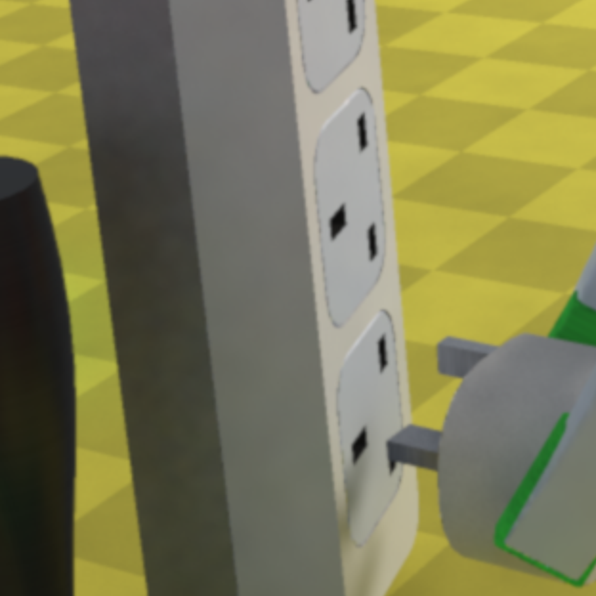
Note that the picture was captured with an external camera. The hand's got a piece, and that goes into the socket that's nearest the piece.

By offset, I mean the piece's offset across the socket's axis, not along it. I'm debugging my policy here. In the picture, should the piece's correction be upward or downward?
Downward
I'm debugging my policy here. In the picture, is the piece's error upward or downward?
Upward
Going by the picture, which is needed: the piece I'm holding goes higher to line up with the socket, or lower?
lower
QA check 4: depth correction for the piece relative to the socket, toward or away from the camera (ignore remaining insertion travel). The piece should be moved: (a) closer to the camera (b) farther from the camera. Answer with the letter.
a
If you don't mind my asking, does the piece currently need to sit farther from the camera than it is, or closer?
closer
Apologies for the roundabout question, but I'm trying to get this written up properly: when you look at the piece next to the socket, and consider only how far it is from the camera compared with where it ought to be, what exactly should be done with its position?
Move it closer to the camera
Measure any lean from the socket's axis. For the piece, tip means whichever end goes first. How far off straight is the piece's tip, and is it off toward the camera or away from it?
13°, away from the camera
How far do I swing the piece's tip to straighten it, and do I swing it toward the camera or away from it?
13°, toward the camera
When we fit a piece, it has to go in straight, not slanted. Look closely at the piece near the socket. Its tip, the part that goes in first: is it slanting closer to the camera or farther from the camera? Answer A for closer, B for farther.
B
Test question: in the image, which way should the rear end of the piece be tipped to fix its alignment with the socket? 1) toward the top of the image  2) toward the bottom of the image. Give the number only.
1
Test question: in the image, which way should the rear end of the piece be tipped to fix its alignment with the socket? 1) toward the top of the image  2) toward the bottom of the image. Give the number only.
1
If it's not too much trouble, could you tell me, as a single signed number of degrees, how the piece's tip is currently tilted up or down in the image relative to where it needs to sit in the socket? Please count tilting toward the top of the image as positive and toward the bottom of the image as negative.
+8°
